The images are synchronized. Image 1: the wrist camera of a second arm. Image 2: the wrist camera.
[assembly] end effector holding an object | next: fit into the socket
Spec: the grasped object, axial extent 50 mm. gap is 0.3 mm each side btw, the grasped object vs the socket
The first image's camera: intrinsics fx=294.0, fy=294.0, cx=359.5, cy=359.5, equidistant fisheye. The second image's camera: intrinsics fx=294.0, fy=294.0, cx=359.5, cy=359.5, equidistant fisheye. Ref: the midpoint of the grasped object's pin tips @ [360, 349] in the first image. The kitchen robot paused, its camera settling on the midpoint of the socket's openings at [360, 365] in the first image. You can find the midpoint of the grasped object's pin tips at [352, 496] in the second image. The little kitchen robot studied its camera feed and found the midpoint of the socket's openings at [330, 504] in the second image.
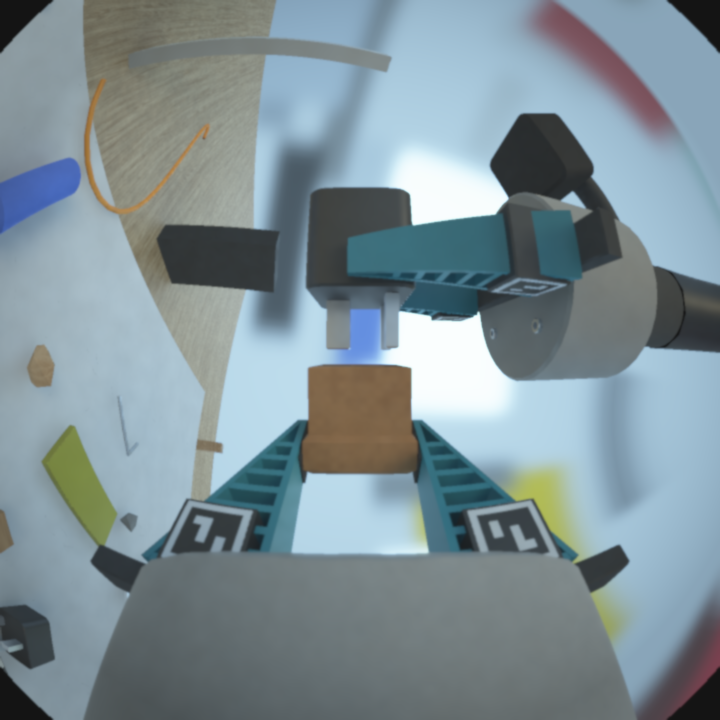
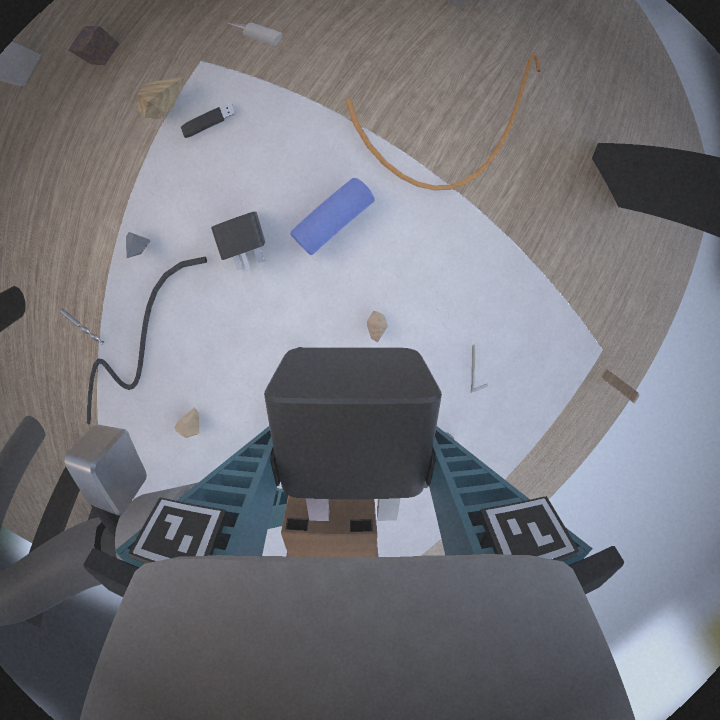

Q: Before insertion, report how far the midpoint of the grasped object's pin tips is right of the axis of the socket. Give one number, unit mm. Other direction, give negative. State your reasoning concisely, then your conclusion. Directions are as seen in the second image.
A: Tip at [352, 496], socket at [330, 504]
Gap along the axis ≈ 5.1 mm
Pushed straight in, it lands at [353, 505]
Its miss has a component of 22.7 px right
Scale that way ≈ 2.76 px/mm
Offset = 22.7 / 2.76 = 8.2 mm
So: 8.2

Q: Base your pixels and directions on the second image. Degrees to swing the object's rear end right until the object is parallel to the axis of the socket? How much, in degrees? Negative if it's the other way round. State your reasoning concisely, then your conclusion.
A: Tip at [352, 496]
30 mm back along its center line: [352, 429]
If it were straight, that would be at [352, 429]
The difference has a component of 0.2 px right
At about 3.44 px/mm, that's 0.2 / 3.44 = 0.1 mm
Its rear end leans asin(0.1 / 30) = 0° that way
So: 0
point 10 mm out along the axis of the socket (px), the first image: [360, 333]
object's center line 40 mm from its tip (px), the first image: [360, 238]
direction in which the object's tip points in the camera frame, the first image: [0.00, 1.00, 0.01]
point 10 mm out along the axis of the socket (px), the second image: [328, 486]
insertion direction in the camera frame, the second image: [-0.01, 0.92, 0.39]
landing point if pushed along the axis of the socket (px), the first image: [360, 364]

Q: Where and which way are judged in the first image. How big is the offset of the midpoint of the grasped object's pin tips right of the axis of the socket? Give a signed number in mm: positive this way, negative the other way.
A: 0.2
